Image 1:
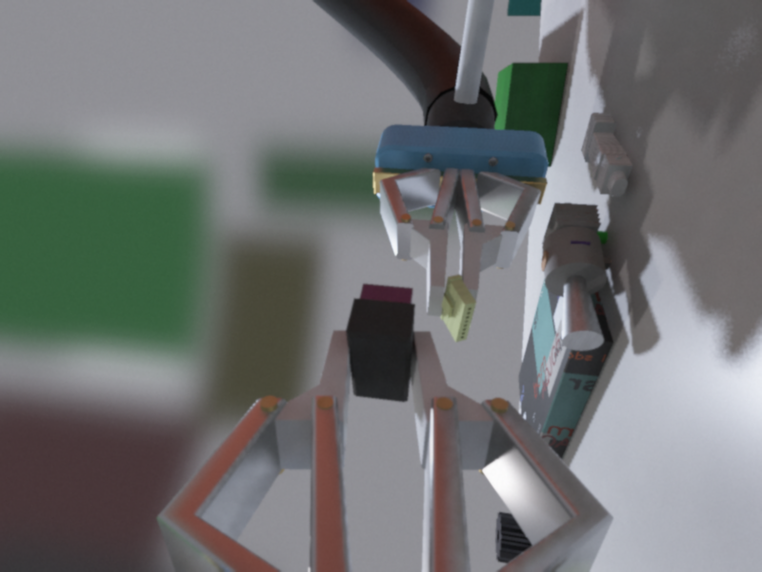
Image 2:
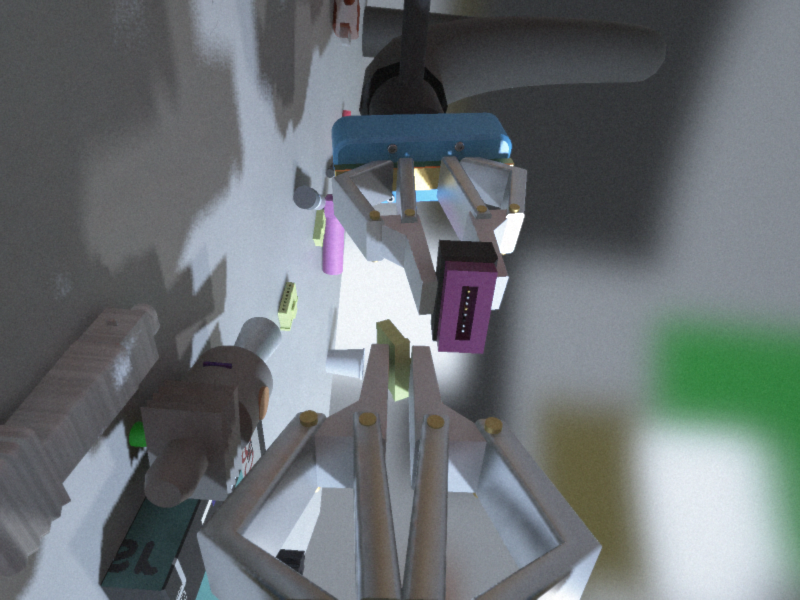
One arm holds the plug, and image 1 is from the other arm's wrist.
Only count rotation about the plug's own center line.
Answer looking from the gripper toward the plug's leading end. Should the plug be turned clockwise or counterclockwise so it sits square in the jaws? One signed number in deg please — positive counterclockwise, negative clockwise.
-3

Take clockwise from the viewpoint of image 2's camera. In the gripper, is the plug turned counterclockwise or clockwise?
Counterclockwise
